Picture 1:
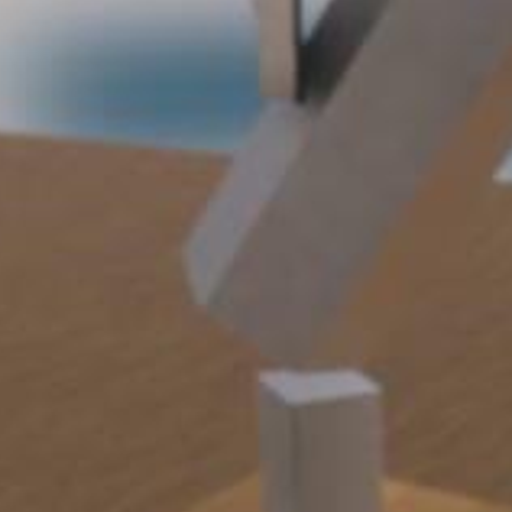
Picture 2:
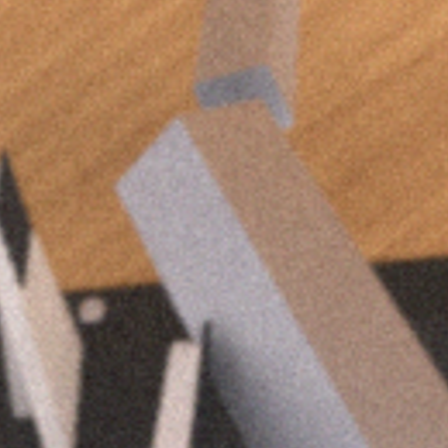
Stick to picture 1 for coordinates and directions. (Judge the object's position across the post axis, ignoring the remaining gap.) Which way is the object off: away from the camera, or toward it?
toward
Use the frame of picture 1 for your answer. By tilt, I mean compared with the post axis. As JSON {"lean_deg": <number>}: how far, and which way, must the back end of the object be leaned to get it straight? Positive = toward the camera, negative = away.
{"lean_deg": -12}
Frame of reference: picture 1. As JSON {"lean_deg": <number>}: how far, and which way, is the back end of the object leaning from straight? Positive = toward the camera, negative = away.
{"lean_deg": 12}
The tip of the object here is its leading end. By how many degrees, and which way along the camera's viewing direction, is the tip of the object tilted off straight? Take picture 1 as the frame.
12° away from the camera
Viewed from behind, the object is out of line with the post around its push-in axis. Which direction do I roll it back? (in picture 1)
Counterclockwise
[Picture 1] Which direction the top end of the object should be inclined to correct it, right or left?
It should be inclined to the left.
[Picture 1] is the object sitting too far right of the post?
no
